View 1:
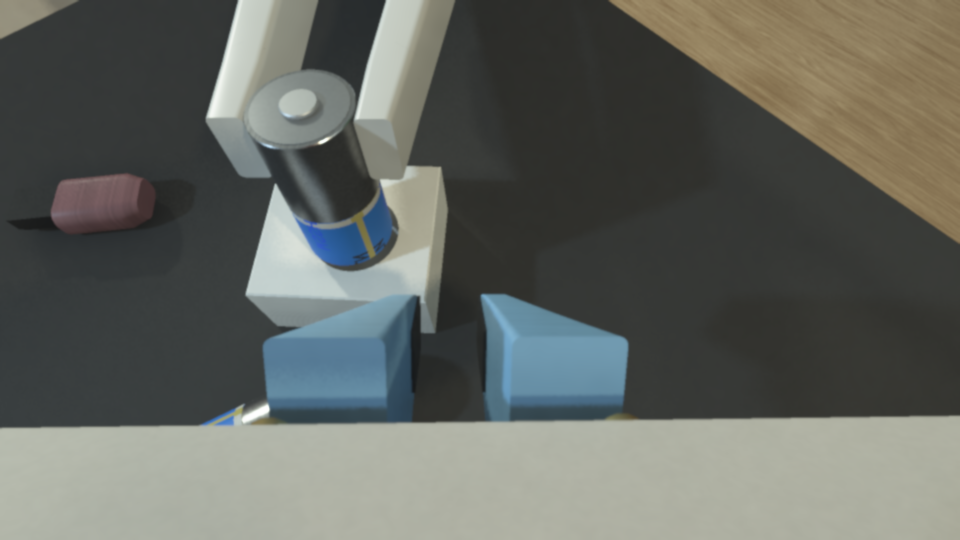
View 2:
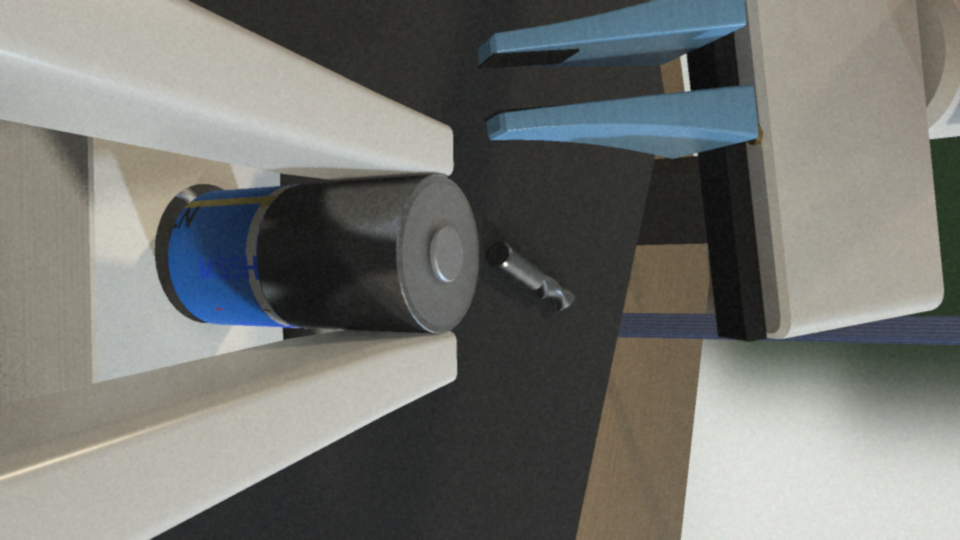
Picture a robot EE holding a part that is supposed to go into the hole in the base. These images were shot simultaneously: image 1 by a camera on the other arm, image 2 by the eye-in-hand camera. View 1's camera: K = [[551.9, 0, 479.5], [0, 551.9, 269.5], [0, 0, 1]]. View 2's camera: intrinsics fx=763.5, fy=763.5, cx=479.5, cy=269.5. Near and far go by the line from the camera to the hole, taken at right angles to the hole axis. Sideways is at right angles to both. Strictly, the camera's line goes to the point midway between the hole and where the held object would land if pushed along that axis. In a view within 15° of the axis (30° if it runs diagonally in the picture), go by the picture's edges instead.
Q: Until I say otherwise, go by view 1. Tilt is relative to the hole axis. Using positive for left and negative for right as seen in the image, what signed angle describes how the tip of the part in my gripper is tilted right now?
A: 2.1°
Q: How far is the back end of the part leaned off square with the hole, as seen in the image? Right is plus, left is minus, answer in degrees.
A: 2.1°
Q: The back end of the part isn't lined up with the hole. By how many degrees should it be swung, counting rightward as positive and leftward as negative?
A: -2.1°
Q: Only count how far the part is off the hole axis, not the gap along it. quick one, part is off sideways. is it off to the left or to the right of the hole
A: to the left
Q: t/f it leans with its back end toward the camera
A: false
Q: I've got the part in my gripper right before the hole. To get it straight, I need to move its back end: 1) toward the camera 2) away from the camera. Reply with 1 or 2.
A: 1
